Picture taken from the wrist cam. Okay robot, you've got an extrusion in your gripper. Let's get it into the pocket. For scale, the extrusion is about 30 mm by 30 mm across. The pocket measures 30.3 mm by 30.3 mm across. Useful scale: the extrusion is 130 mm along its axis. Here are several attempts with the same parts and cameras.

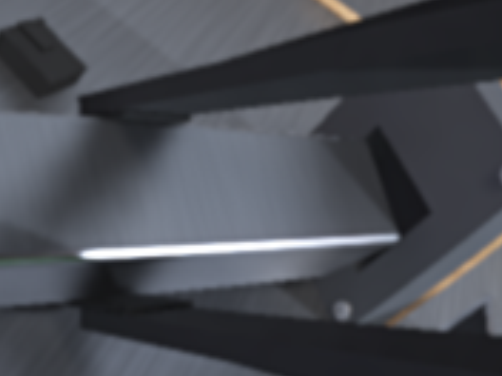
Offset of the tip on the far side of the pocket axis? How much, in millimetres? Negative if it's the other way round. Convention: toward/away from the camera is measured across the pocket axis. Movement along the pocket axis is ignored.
2.9
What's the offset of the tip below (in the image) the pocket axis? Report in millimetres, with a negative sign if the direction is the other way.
2.6
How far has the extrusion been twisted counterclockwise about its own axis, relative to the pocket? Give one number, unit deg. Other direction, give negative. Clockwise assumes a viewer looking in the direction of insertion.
-13
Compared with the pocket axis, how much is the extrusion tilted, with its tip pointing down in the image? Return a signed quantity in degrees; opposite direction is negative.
0
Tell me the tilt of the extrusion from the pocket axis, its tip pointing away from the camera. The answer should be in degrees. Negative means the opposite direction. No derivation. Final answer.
0
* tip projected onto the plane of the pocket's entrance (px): (360, 208)
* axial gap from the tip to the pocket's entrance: 10.2 mm

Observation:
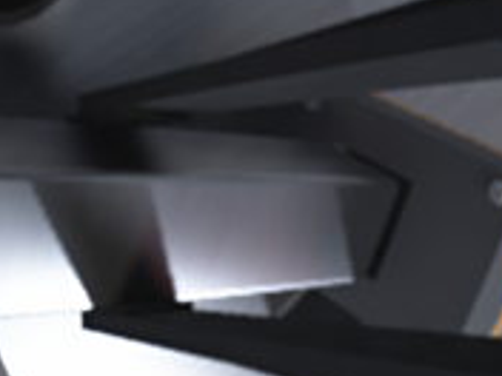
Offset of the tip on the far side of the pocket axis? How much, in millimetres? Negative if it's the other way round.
0.0
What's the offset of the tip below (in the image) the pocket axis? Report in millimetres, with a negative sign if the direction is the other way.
0.0
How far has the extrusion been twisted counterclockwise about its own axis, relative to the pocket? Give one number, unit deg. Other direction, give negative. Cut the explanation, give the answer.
0
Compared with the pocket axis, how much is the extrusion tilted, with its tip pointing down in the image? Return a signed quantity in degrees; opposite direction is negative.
0
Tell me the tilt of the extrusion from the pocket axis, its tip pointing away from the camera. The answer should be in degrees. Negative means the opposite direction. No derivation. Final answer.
0
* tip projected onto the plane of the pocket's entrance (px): (354, 209)
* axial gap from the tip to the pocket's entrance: 7.0 mm
